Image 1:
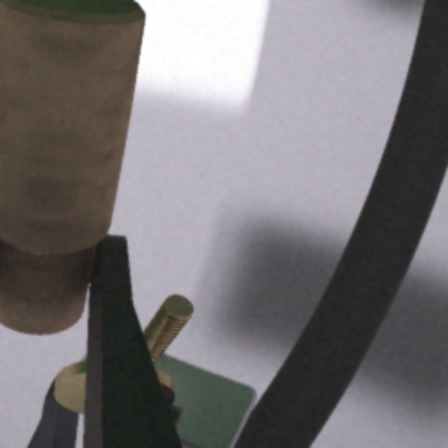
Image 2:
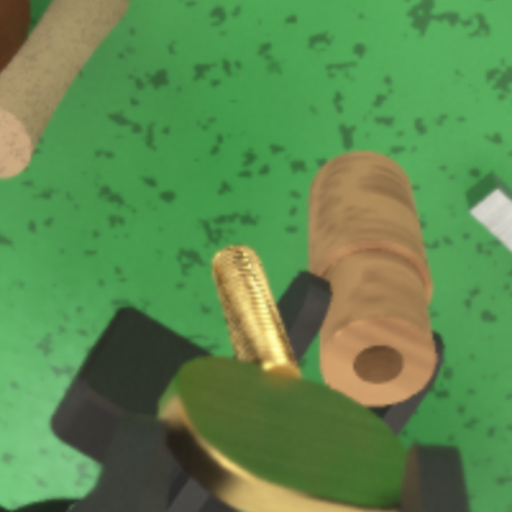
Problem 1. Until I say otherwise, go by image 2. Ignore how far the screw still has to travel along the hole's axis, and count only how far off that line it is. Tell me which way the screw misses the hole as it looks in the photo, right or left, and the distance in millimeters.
Left, 18.3 millimeters
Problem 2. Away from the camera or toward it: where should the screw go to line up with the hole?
Away from it
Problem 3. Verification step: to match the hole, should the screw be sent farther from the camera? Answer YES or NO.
YES
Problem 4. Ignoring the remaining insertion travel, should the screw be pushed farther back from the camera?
Yes.
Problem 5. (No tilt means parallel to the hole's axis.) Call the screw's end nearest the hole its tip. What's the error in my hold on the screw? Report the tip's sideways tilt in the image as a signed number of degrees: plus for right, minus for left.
-13°
